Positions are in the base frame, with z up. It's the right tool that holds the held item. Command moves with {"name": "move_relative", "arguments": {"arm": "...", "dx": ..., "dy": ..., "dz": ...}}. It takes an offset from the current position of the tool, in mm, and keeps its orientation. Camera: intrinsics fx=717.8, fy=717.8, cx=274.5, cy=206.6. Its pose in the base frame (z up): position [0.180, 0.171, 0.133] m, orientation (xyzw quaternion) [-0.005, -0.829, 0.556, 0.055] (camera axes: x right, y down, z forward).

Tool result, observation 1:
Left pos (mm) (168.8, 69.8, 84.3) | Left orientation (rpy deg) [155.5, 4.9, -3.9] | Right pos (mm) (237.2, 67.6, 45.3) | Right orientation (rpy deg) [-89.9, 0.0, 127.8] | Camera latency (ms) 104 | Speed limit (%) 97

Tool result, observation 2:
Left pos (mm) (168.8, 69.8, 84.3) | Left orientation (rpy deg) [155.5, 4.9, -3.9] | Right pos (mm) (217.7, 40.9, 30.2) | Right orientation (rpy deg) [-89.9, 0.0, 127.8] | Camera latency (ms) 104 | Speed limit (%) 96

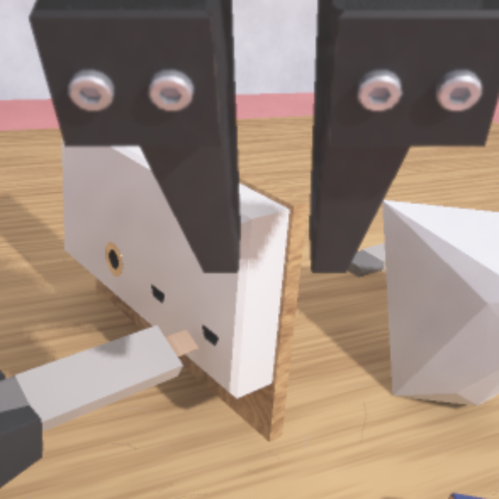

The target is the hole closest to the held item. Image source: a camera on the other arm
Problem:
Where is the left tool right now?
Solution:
(168.8, 69.8, 84.3)
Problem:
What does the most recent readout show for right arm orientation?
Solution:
[-89.9, 0.0, 127.8]
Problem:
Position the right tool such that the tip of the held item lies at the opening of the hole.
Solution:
{"name": "move_relative", "arguments": {"arm": "right", "dx": -4.8, "dy": -0.4, "dz": 1.5}}
